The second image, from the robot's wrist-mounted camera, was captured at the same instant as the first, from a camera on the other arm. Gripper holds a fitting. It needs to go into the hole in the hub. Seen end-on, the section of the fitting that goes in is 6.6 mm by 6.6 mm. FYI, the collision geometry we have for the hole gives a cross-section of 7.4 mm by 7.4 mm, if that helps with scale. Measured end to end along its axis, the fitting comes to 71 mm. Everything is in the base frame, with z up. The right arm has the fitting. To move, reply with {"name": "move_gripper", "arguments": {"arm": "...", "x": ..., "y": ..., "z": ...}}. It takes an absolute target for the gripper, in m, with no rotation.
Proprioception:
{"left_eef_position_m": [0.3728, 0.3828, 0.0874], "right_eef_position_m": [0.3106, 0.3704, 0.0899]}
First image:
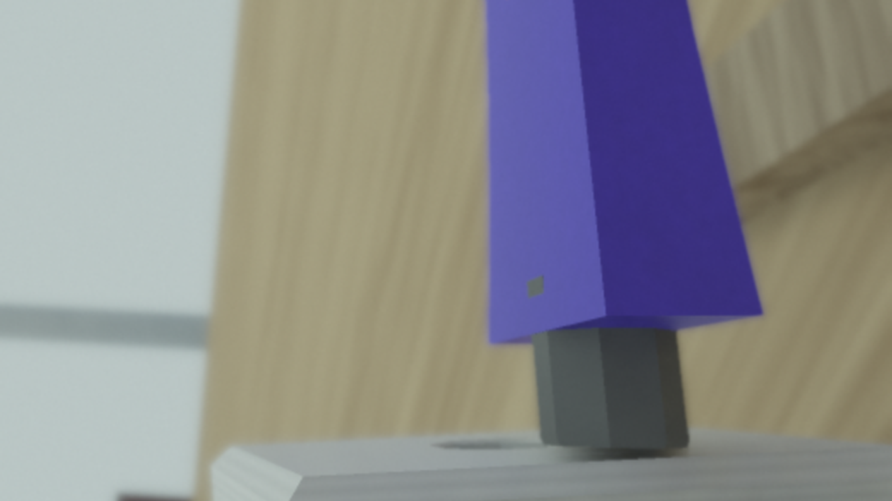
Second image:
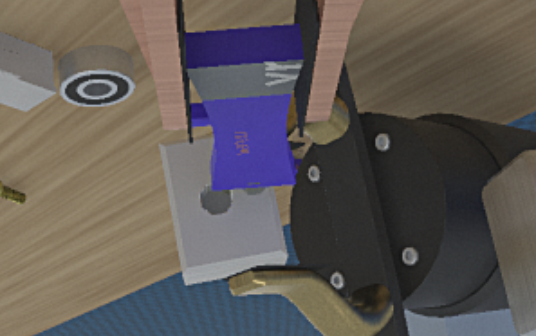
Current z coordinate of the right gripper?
0.0899 m
